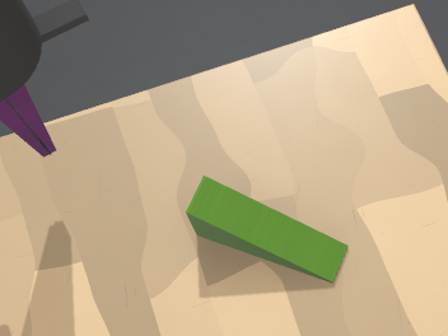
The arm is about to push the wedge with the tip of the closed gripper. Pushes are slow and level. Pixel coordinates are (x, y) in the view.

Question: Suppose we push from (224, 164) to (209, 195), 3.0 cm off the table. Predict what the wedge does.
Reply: It slides, and turns counterclockwise by about 15° (seen from above).
